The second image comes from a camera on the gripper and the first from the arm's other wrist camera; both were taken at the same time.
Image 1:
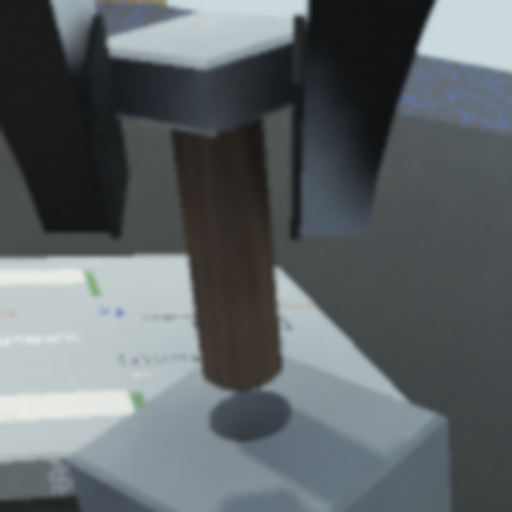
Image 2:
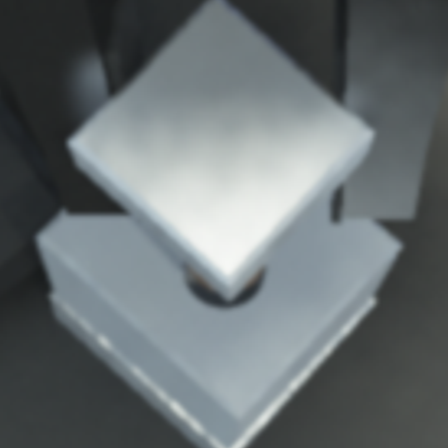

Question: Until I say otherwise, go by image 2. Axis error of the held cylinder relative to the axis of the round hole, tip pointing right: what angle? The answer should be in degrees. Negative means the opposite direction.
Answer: 2
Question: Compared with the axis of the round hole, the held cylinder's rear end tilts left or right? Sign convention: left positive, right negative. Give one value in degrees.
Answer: 2
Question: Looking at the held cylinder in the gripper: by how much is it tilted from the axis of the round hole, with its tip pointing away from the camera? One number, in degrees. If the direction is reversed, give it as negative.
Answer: 5
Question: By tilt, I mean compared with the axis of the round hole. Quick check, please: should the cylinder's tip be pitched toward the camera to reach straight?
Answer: Yes
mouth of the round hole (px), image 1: (250, 415)
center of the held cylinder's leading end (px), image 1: (243, 374)
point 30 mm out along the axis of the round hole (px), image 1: (197, 121)
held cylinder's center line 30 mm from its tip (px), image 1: (209, 51)
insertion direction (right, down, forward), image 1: [0.14, 0.81, 0.57]
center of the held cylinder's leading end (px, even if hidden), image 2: (226, 253)
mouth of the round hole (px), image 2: (224, 268)
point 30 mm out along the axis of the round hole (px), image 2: (242, 136)
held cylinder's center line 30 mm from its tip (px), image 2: (222, 142)
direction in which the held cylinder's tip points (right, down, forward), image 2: [-0.04, 0.14, 0.99]
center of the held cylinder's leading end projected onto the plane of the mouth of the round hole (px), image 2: (224, 269)
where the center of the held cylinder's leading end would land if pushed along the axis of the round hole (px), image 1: (250, 414)
